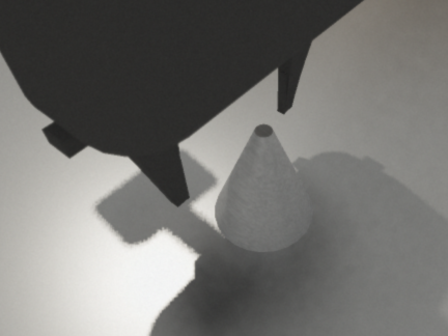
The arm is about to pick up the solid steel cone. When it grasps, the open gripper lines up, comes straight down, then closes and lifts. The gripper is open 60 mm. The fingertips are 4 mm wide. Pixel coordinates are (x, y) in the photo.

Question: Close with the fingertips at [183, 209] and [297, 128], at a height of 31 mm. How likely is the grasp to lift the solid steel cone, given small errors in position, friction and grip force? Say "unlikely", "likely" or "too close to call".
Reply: too close to call
